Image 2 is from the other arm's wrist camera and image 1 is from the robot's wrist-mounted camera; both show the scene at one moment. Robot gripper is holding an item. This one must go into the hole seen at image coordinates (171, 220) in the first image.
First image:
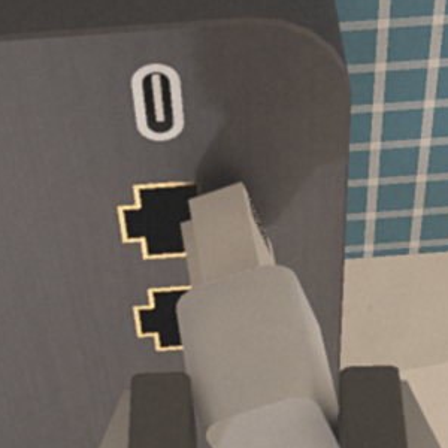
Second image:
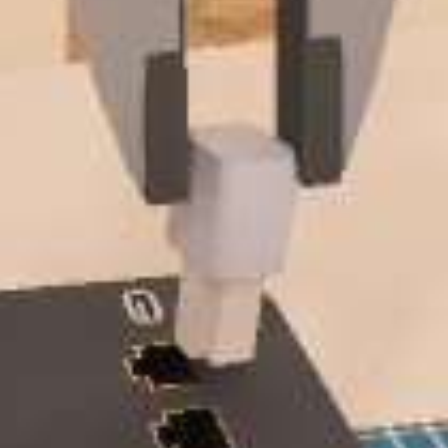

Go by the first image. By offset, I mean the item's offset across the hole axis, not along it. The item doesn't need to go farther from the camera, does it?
Yes, it does.
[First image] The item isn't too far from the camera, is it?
No, it isn't.
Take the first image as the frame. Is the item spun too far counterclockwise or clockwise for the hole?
Counterclockwise
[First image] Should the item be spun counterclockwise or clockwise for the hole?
Clockwise
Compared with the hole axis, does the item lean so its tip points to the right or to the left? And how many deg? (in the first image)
4.4 degrees left
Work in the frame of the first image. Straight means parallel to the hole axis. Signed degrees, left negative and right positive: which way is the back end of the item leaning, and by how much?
+4.4°
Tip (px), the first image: (230, 220)
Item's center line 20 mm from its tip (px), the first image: (256, 350)
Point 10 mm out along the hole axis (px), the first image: (174, 282)
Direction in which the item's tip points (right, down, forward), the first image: [-0.15, -0.78, 0.61]
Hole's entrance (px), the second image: (168, 365)
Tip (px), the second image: (213, 345)
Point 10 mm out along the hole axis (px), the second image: (169, 305)
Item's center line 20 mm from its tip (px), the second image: (228, 223)
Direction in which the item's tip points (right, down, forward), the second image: [-0.09, 0.84, 0.54]
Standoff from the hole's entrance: 1.9 mm
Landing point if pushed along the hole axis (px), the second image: (213, 356)
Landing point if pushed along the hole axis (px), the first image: (229, 209)
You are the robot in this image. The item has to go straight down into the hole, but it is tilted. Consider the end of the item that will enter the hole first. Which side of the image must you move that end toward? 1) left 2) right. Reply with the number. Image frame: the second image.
2
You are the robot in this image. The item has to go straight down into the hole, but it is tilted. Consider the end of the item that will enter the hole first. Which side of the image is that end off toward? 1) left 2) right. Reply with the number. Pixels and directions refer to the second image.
1
